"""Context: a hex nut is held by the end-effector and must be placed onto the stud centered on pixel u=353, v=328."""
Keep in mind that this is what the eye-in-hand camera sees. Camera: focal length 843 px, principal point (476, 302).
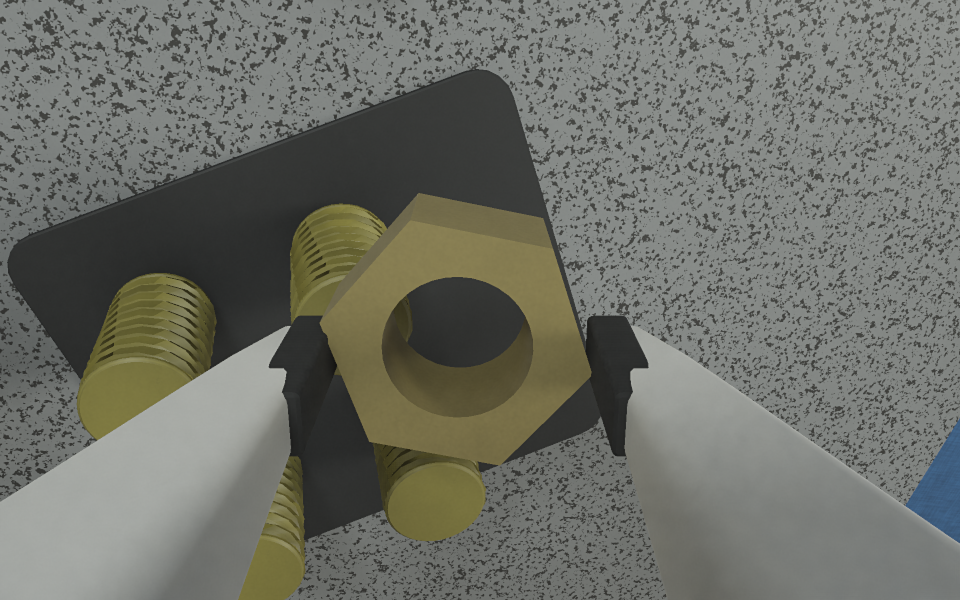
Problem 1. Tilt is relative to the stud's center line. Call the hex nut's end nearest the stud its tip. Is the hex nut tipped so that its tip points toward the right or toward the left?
Its tip points toward the right.

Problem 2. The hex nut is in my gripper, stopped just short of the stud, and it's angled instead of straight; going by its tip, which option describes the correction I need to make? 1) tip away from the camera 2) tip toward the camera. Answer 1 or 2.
2

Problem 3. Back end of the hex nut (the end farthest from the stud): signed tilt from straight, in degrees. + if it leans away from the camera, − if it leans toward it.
-11°

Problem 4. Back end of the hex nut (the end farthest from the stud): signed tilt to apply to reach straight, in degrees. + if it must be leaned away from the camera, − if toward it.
11°

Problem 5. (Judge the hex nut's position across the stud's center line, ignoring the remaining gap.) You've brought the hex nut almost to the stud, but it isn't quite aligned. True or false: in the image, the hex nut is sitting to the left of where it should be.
False

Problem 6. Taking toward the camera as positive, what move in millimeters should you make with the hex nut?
-6 mm

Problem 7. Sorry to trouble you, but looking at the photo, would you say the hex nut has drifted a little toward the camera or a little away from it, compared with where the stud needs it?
toward
